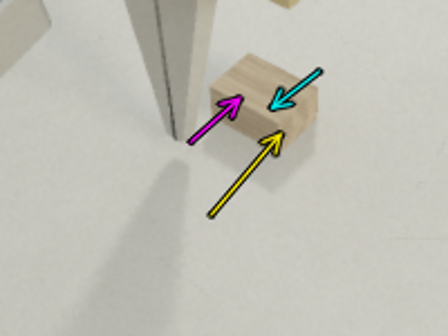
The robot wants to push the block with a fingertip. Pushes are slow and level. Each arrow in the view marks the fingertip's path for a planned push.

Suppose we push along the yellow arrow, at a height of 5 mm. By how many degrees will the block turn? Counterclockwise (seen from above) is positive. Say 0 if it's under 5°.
16
